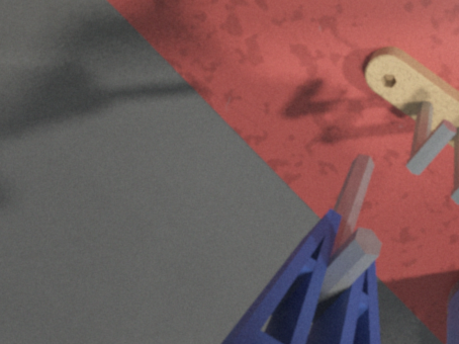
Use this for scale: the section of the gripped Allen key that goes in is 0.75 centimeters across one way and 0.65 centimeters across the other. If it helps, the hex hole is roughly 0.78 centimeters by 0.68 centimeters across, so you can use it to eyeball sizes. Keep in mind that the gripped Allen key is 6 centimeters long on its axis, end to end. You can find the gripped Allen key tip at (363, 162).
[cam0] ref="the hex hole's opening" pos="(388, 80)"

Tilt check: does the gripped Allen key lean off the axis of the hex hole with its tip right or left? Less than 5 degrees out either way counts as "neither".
neither
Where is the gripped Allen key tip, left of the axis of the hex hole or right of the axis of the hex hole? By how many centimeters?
Right, 0.06 cm
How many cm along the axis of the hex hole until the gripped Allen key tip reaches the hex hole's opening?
7.21 cm
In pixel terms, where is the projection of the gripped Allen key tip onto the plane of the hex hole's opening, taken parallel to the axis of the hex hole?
(391, 78)
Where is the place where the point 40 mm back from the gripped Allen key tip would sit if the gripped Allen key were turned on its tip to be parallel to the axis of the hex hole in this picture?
(335, 249)
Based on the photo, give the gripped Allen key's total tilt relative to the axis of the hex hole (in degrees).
1 degree
